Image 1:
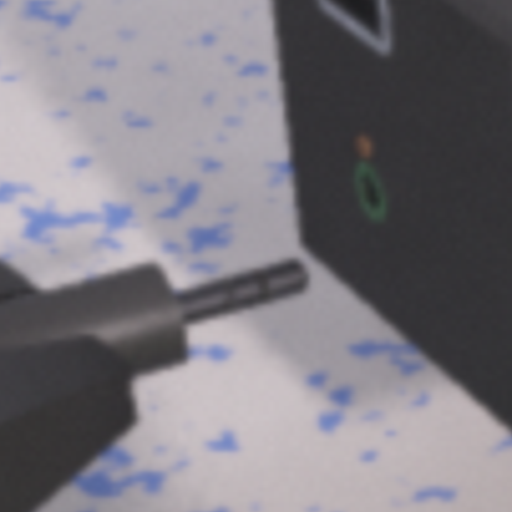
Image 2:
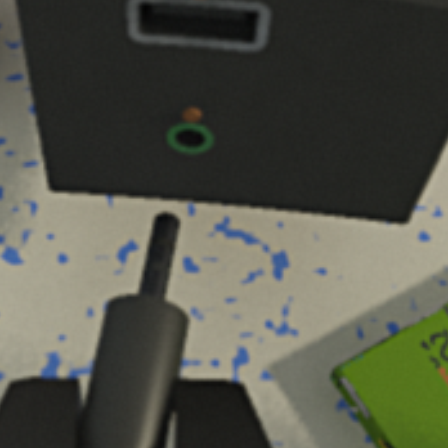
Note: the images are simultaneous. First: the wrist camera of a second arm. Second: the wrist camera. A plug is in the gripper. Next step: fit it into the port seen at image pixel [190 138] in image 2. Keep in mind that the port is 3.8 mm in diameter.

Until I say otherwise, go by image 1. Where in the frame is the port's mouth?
(370, 191)
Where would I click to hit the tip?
(304, 273)
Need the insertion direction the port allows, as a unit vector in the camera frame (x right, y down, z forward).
[0.84, -0.37, 0.39]
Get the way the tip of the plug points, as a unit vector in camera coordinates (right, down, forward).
[0.89, -0.33, 0.32]
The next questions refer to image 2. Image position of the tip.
(168, 217)
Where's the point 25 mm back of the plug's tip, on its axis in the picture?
(130, 399)
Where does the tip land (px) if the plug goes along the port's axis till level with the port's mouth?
(172, 173)
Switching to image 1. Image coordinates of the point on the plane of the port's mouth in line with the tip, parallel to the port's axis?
(367, 253)
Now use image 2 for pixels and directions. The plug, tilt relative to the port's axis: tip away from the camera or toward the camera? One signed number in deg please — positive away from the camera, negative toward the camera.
-1
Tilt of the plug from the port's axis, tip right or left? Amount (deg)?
right, 5 degrees
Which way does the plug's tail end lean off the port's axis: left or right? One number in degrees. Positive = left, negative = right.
5
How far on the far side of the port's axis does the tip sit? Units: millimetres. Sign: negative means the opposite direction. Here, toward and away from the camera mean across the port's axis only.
7.6
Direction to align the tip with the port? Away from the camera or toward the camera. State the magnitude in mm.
toward, 7.6 mm
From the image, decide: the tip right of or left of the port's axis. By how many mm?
left, 1.8 mm
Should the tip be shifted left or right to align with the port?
right
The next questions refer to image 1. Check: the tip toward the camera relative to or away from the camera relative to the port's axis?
away
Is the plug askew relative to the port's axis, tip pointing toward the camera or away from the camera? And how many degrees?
toward, 5 degrees
